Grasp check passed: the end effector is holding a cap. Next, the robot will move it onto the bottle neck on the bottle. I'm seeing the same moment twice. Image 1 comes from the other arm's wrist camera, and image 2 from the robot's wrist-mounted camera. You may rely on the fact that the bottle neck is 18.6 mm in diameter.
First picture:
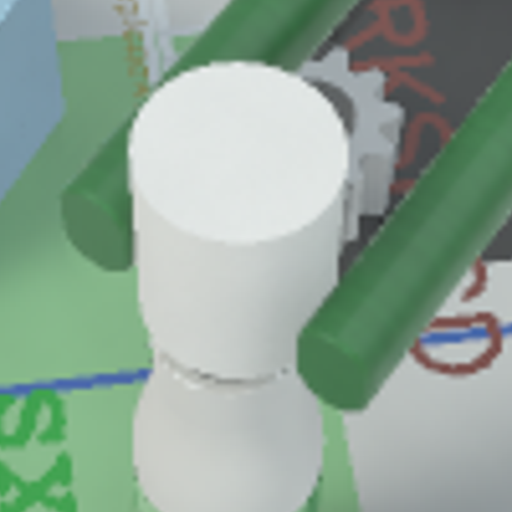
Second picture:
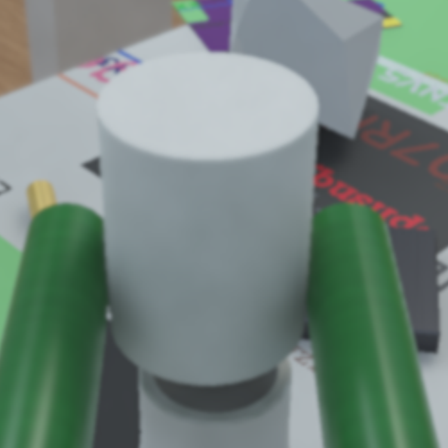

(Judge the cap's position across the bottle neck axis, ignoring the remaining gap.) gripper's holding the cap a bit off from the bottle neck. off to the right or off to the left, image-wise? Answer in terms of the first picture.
to the right

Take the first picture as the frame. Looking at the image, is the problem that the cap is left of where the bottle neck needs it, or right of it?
It's right of it.
